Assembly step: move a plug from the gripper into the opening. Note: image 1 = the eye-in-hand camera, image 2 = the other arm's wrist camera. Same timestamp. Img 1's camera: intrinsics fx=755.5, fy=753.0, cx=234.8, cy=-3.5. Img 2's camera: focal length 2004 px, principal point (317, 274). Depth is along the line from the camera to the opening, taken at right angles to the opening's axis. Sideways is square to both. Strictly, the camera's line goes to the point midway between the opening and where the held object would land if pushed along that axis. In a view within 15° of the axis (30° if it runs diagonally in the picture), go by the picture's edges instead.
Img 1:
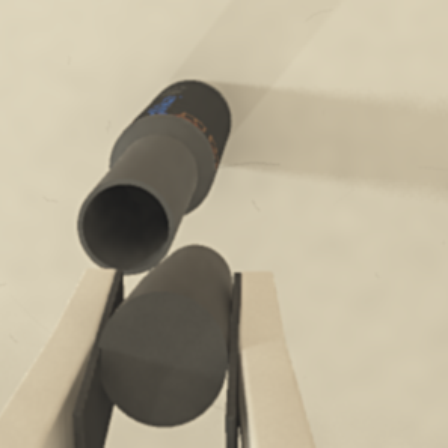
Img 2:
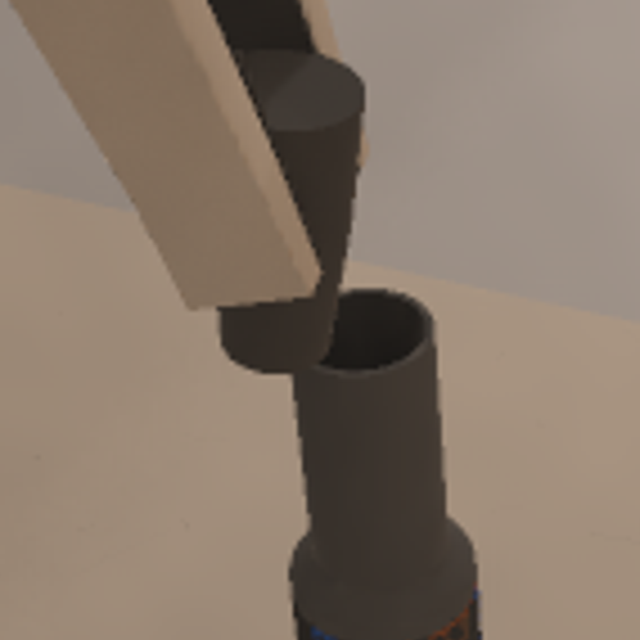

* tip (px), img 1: (195, 282)
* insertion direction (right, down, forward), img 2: [0.09, 0.82, 0.57]
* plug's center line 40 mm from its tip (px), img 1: (167, 347)
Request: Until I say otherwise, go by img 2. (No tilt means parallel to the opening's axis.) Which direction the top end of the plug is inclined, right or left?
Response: It is inclined to the right.
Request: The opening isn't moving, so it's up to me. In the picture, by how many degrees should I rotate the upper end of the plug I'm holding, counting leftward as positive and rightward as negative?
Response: 8°
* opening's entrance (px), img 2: (360, 330)
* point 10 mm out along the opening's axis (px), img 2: (356, 281)
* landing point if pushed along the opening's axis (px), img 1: (201, 262)
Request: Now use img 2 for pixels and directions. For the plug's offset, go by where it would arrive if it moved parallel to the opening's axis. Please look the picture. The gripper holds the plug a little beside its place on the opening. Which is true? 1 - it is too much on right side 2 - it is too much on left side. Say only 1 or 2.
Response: 2
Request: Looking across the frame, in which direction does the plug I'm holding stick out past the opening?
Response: To the left.
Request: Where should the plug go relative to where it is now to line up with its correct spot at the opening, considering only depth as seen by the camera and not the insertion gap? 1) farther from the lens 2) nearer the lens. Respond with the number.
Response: 1
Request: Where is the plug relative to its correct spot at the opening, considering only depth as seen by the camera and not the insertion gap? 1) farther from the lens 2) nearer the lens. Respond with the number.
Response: 2
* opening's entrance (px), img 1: (125, 227)
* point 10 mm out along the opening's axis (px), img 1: (116, 242)
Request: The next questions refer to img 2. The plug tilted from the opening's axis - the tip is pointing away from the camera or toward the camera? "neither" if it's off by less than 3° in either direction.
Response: neither
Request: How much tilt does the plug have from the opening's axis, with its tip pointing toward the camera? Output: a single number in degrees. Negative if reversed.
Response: -2
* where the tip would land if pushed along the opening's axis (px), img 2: (282, 396)
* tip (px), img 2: (275, 339)
